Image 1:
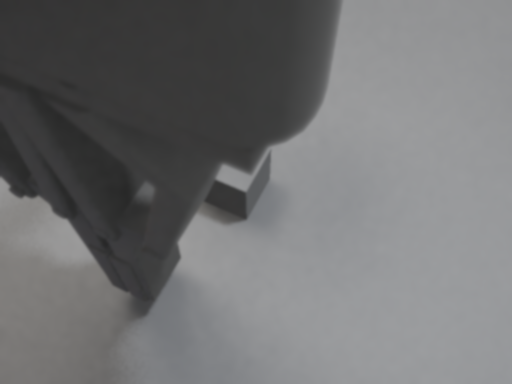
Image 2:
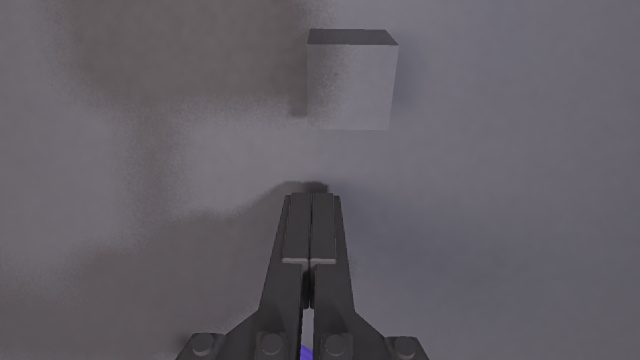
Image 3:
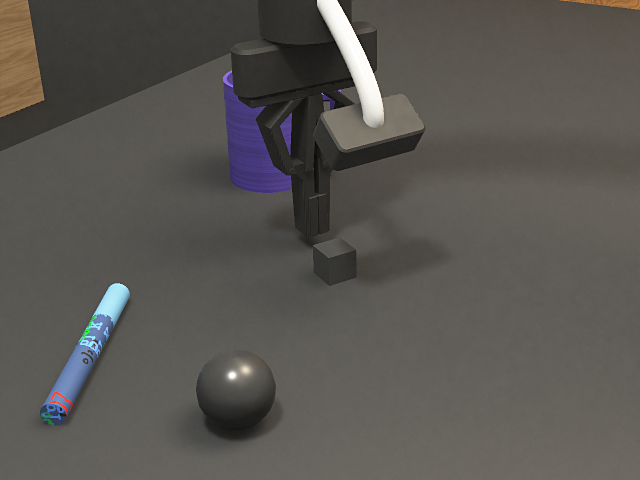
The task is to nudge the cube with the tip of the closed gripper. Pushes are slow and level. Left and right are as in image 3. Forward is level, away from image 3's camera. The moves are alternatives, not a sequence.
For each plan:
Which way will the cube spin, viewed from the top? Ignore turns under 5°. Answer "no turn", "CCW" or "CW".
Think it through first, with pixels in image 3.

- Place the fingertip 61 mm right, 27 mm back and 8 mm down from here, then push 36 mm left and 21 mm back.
Center of mass: (334, 261)
Path: (391, 252) to (344, 266)
The line of the push goes through the center of mass.
That leaves almost no lever to turn it.
Answer: no turn

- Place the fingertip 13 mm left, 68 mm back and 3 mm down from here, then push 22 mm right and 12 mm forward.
Center of mass: (334, 261)
Path: (294, 275) to (324, 266)
The line of the push goes through the center of mass.
That leaves almost no lever to turn it.
Answer: no turn

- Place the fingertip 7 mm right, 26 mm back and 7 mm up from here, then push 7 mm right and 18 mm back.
Center of mass: (334, 261)
Path: (320, 236) to (330, 247)
The line of the push goes through the center of mass.
That leaves almost no lever to turn it.
Answer: no turn

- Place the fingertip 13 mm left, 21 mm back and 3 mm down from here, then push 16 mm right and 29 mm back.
Center of mass: (334, 261)
Path: (295, 245) to (316, 262)
Looking along the push, its line passes 11 mm right of the center of mass.
Pushing on the right turns it counterclockwise.
Answer: CCW

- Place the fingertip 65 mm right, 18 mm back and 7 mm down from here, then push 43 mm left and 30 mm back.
Center of mass: (334, 261)
Path: (396, 246) to (341, 266)
The line of the push goes through the center of mass.
That leaves almost no lever to turn it.
Answer: no turn

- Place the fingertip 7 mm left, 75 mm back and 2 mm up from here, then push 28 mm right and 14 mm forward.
Center of mass: (334, 261)
Path: (301, 274) to (340, 263)
Looking along the push, its line passes 10 mm right of the center of mass.
Pushing on the right turns it counterclockwise.
Answer: CCW

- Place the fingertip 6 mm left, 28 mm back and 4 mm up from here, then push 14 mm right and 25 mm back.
Center of mass: (334, 261)
Path: (303, 241) to (322, 257)
Looking along the push, its line passes 8 mm right of the center of mass.
Pushing on the right turns it counterclockwise.
Answer: CCW
